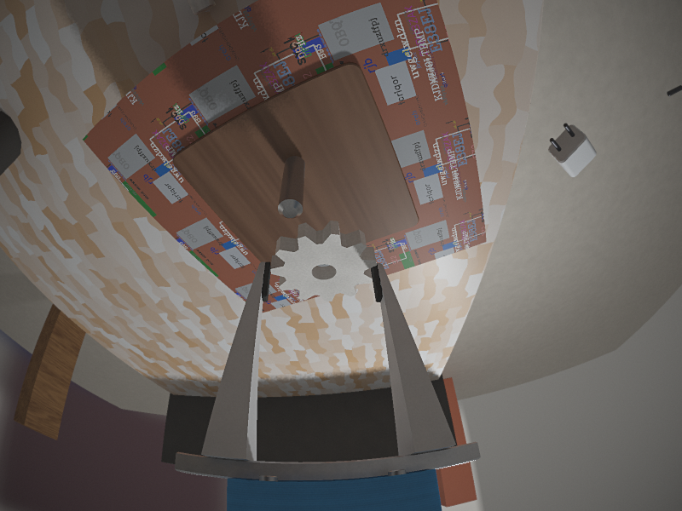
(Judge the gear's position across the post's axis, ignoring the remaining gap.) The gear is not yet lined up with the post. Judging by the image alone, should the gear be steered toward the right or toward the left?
Toward the left

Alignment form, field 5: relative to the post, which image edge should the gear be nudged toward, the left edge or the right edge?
Left edge

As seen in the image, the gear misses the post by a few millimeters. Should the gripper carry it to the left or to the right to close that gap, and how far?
To the left, 14 mm

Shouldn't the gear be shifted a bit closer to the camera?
Yes
